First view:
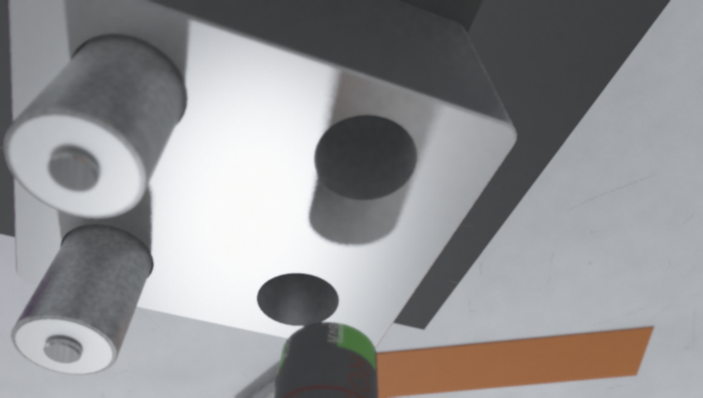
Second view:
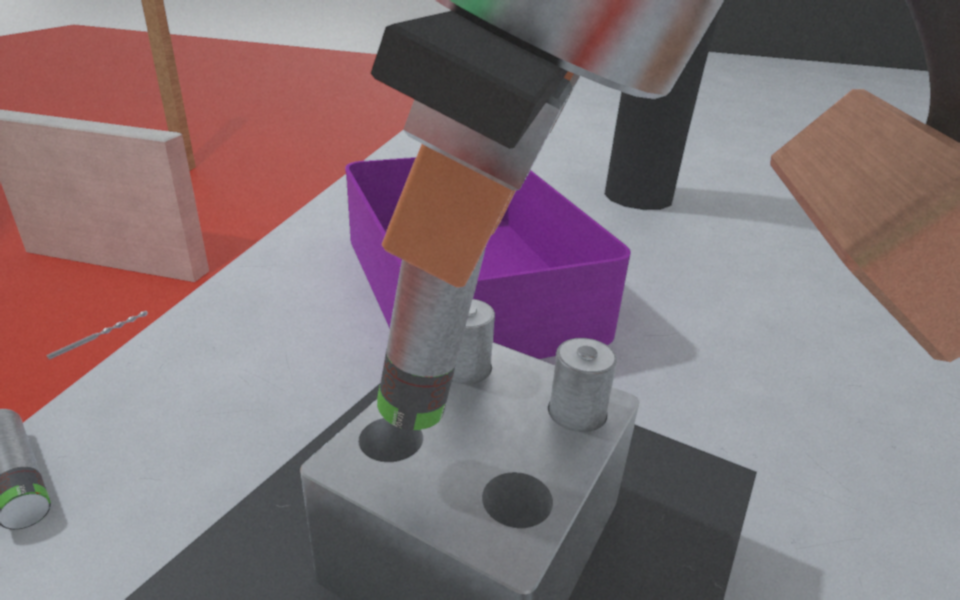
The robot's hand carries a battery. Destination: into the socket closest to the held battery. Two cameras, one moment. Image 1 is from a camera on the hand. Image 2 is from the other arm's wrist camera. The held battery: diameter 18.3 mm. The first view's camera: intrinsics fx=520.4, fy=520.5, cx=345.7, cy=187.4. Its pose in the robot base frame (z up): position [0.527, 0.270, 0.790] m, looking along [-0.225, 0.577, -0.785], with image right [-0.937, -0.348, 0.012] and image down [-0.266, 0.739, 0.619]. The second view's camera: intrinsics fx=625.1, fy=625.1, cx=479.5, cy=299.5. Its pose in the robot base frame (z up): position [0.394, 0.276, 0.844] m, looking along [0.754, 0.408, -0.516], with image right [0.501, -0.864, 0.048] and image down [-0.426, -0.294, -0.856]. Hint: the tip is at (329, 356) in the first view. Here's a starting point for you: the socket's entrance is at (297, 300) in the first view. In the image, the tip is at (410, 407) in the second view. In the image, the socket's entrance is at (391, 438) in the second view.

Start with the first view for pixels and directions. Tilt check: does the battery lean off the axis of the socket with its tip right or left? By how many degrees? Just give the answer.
2° right
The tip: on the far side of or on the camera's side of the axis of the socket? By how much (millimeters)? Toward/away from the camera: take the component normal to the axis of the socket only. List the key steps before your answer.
The first view: tip at (329, 356), socket at (297, 300)
The second view: tip at (410, 407), socket at (391, 438)
Let g be the gap along the axis, d the offset away from the first view's camera, and s the offset to the right in the first view
s ≈ 7.2 mm
In the first view it looks 10.0 mm out along the axis: 0.77 g + 0.63 d - 0.02 s = 10.0
In the second view it looks 5.5 mm across the axis (right is positive): -0.93 d - 0.37 s = 5.5
Solving: g = 20.4 mm, d = -8.8 mm
=> 8.8 mm to the camera's side
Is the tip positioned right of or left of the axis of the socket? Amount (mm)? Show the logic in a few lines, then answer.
Tip at (329, 356), socket at (297, 300)
Gap along the axis ≈ 20.4 mm
Pushed straight in, it lands at (330, 276)
Its miss has a component of 31.5 px right
Scale that way ≈ 4.39 px/mm
Offset = 31.5 / 4.39 = 7.2 mm
=> 7.2 mm right
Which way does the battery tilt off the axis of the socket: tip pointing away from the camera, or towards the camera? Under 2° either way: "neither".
Away
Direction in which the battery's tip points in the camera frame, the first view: [0.02, -0.48, 0.88]
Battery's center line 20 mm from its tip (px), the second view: (423, 348)
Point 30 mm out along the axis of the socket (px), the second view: (388, 357)
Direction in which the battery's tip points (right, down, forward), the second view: [-0.22, 0.84, 0.50]
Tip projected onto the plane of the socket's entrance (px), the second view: (411, 461)
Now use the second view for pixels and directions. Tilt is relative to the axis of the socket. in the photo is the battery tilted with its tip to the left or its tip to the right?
left
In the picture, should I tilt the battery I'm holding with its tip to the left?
No
